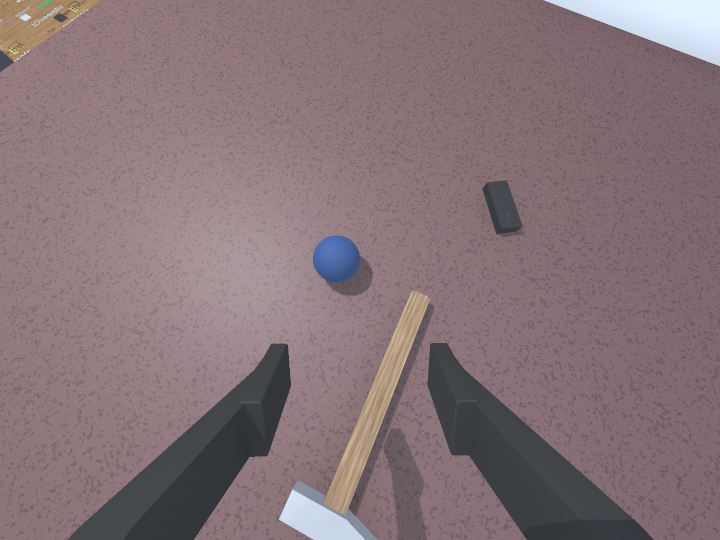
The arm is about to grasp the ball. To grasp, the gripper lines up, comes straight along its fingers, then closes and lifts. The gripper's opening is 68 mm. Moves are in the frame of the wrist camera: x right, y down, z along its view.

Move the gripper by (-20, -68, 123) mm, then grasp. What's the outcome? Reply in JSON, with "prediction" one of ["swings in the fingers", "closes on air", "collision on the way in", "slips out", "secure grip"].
{"prediction": "slips out"}
